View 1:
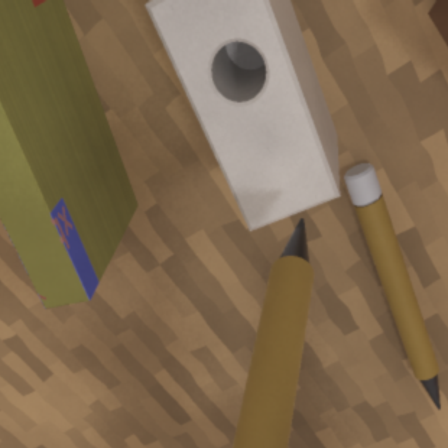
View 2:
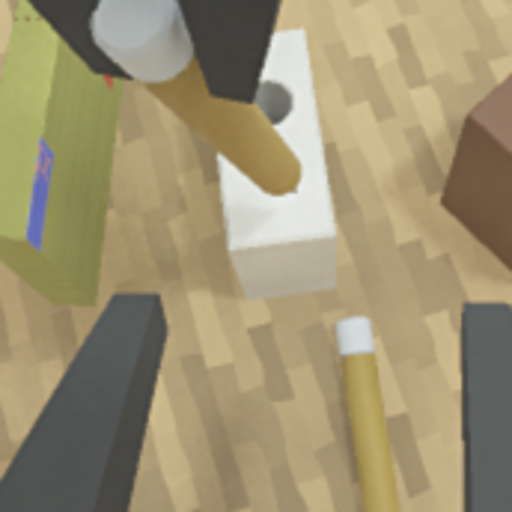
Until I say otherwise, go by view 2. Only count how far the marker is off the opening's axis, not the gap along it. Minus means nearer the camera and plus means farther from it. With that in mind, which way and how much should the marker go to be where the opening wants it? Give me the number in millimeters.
+38 mm
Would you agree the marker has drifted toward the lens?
Yes
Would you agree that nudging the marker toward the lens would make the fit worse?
Yes
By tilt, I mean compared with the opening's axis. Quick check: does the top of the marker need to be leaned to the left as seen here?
No.
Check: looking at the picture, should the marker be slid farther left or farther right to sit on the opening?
Farther left
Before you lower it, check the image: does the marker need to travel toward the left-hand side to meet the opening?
Yes
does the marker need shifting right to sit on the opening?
no
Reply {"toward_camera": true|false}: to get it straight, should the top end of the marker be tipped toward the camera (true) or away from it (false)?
{"toward_camera": false}
